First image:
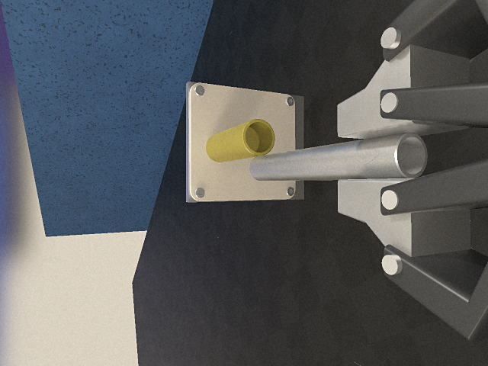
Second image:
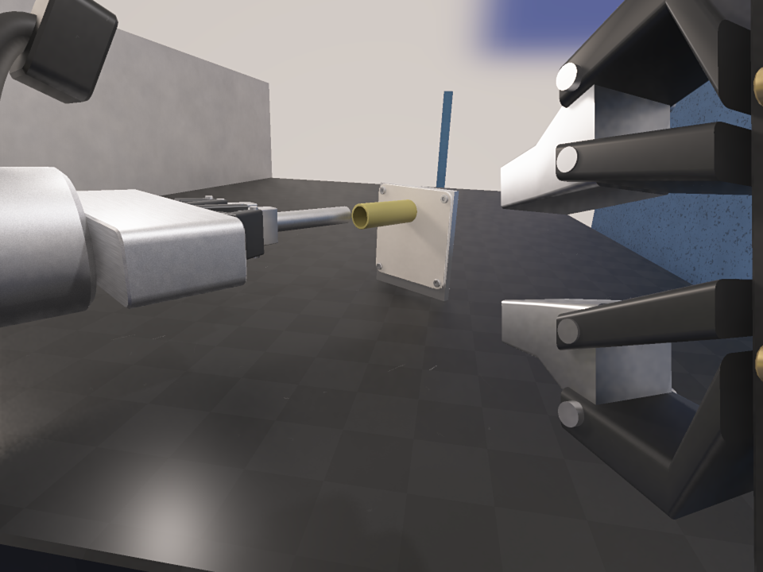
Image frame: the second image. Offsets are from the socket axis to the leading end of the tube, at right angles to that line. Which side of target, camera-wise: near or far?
Far.

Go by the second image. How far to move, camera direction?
15.2 mm toward the camera.

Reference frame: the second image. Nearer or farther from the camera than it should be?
farther

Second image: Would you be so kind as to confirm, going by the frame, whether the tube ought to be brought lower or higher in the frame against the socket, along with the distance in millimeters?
Lower, 2.5 mm
